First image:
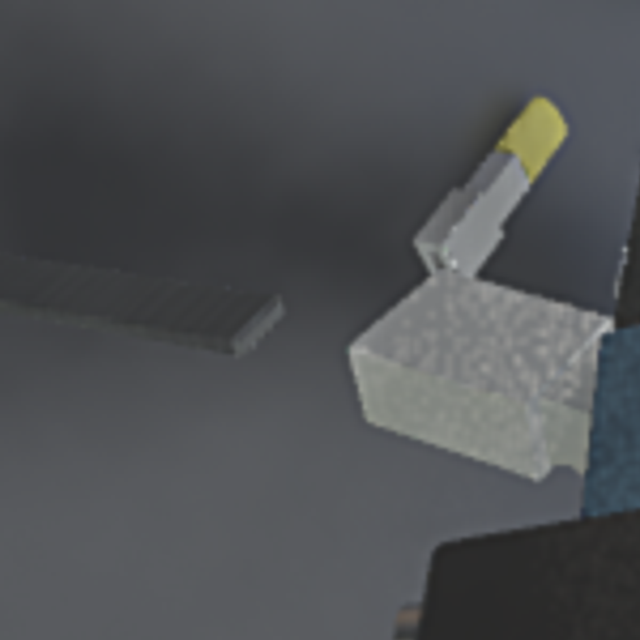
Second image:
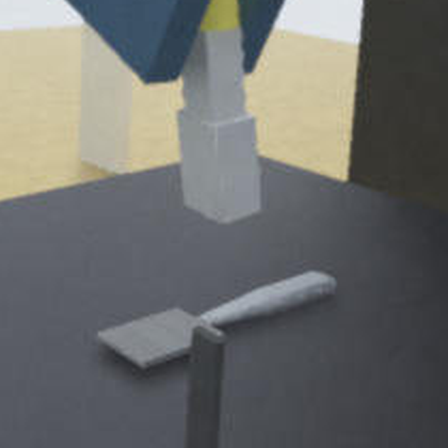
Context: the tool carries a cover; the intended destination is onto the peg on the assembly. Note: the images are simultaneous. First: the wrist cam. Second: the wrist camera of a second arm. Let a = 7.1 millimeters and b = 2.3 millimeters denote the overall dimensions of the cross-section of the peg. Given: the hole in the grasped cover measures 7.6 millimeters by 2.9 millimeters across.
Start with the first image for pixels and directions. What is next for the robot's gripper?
Swing the cover's rear end 7° up in the image and 5° toward the camera, pivoting on its leading end. Roll it 8° counterclockwise, as seen from its rear end. Move the cover 1 mm down in the image and 5 mm away from the camera. Then guide it straight on.
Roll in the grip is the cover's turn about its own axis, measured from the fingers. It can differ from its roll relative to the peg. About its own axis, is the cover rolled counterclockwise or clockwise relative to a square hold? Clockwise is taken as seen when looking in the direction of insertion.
Clockwise
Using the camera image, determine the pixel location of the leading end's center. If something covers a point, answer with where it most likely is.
(403, 343)
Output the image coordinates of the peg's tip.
(263, 326)
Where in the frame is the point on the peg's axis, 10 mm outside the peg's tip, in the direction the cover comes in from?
(345, 340)
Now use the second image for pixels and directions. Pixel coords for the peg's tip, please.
(208, 332)
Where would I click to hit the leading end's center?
(222, 208)
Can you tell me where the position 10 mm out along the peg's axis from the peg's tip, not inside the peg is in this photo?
(211, 277)
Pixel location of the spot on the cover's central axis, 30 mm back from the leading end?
(209, 38)
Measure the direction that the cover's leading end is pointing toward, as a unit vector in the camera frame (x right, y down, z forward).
[0.04, 0.96, 0.27]
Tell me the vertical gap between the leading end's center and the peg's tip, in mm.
21 mm
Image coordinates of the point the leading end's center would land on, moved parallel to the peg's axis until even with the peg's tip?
(215, 320)
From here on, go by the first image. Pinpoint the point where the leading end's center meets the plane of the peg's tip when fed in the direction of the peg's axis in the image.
(224, 314)
